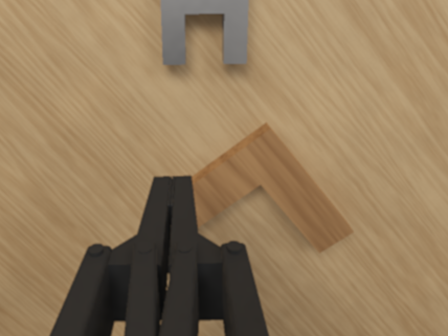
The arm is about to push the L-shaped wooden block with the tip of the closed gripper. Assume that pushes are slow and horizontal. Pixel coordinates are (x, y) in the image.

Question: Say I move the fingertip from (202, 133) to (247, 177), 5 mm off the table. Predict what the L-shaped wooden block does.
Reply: It slides along with almost no turn.
